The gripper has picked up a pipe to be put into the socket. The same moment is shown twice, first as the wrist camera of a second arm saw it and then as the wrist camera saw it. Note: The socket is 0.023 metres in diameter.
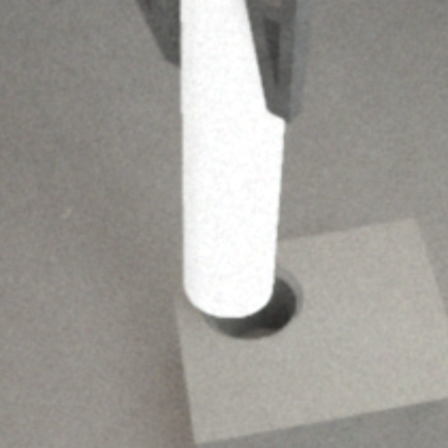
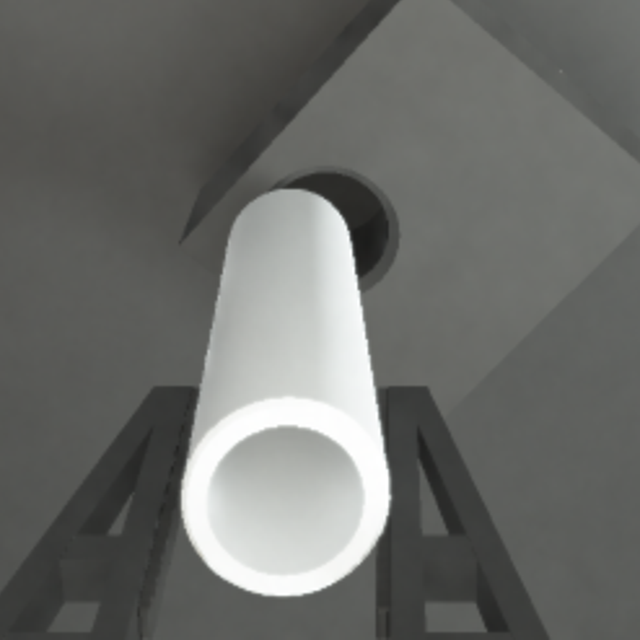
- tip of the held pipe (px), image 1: [228, 285]
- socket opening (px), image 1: [251, 300]
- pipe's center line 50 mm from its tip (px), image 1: [232, 124]
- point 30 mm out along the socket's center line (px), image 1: [237, 216]
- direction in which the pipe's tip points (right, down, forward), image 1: [-0.13, 0.59, 0.79]
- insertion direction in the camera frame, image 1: [0.02, 0.54, 0.84]
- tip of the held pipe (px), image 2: [289, 248]
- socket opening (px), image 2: [326, 234]
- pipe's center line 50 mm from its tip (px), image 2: [288, 356]
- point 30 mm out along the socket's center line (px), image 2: [316, 316]
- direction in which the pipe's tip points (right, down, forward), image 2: [-0.07, -0.10, 0.99]
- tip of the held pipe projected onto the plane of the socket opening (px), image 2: [290, 241]
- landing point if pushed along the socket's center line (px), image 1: [229, 292]
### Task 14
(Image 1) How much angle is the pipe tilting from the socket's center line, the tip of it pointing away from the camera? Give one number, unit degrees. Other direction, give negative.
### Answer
-2
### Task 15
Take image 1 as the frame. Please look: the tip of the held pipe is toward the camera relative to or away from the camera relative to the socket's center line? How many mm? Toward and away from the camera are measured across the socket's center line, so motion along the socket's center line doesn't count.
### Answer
away, 4 mm
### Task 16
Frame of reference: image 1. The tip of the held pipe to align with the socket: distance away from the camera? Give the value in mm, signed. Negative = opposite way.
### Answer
-4
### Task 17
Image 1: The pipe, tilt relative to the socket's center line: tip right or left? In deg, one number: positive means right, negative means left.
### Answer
-9
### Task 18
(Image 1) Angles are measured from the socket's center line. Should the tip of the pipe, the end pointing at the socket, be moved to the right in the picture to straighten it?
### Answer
Yes
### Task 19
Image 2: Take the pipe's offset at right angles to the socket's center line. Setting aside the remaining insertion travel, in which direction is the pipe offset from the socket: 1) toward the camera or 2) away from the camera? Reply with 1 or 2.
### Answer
2
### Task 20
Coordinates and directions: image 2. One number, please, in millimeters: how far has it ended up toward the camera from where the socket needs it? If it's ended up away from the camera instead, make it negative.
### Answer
-2 mm
